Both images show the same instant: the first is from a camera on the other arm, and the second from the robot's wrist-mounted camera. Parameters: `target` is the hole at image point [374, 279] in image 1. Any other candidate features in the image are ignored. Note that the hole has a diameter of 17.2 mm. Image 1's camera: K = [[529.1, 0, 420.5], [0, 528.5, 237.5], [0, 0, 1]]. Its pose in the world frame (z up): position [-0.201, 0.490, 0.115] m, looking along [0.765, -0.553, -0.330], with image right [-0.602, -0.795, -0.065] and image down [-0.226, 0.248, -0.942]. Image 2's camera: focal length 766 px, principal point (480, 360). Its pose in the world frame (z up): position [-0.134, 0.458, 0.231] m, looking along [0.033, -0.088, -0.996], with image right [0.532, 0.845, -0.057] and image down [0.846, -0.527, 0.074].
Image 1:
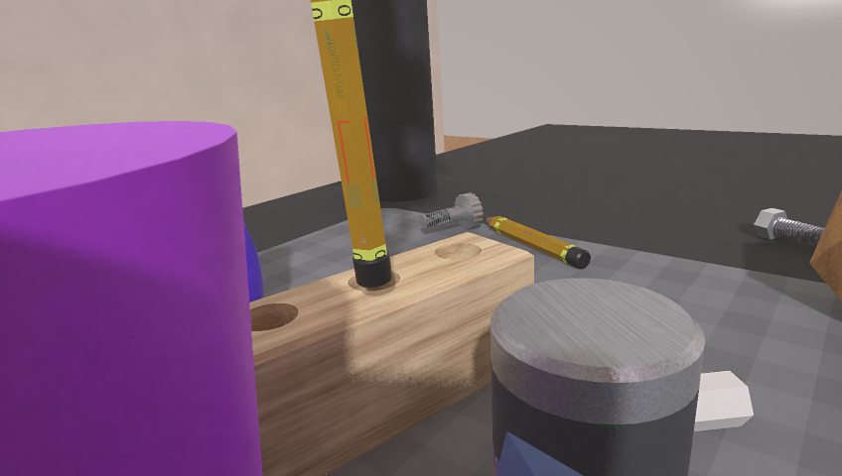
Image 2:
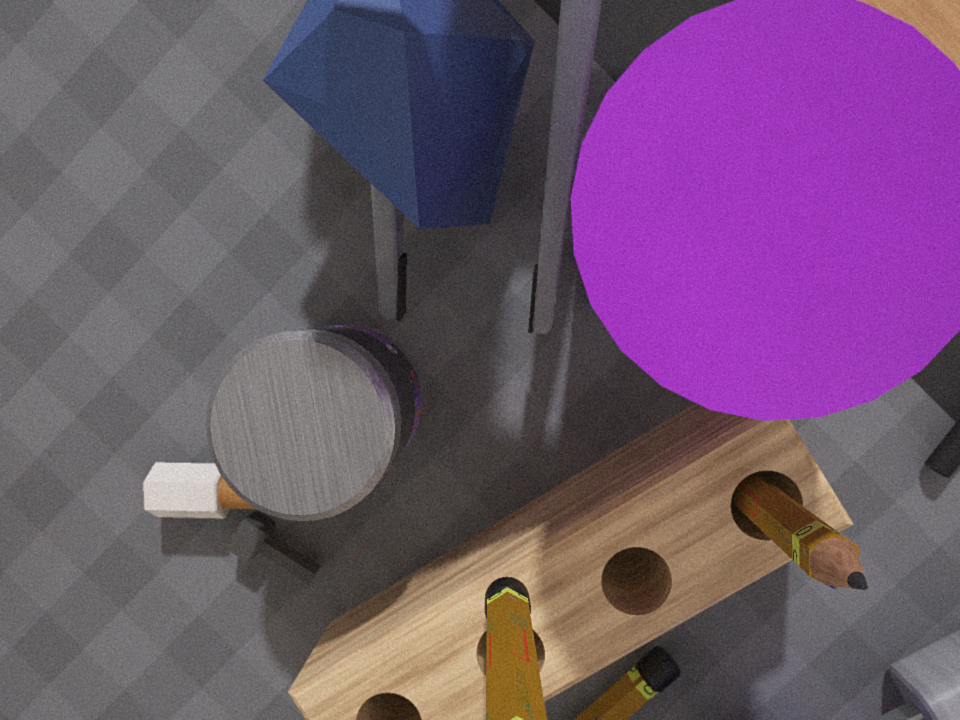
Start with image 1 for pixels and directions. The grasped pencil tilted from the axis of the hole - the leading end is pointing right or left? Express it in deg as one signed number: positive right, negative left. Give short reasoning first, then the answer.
Leading end at (374, 281)
50 mm back along its center line: (348, 110)
If it were straight, that would be at (357, 107)
The difference has a component of 9.0 px left
At about 3.87 px/mm, that's 9.0 / 3.87 = 2.3 mm
Its tail end leans asin(2.3 / 50) = 3° that way, so its leading end points right
Final answer: 3
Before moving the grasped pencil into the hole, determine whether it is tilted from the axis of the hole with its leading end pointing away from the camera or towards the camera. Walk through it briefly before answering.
If it were straight, the grasped pencil would be seen about 67° from end-on
It's seen about 63° from end-on
Its tail end leans 67 - 63 = 4° towards the camera, so its leading end points away from the camera
Final answer: Away
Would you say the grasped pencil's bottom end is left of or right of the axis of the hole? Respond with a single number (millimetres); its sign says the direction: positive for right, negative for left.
0.2
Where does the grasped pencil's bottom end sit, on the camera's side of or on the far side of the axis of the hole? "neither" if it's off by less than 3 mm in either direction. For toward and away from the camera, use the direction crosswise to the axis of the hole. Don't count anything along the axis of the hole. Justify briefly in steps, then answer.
Image 1: leading end at (374, 281), hole at (374, 279)
Image 2: leading end at (506, 597), hole at (510, 654)
Let g be the gap along the axis, d the offset away from image 1's camera, and s the offset to the right in image 1
s ≈ 0.2 mm
In image 1 it looks -0.5 mm out along the axis: 0.92 g + 0.4 d = -0.5
In image 2 it looks -12.6 mm out along the axis: 0.43 g + 0.9 d + 0.06 s = -12.6
Solving: g = 7.0 mm, d = -17.4 mm
Final answer: Camera's side
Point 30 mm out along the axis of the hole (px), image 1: (365, 191)
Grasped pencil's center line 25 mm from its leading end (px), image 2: (509, 635)
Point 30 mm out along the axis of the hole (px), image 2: (508, 719)
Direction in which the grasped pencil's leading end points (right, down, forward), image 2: [0.01, 0.00, 1.00]
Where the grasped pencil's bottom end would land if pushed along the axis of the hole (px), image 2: (507, 587)
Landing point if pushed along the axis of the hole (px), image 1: (377, 302)
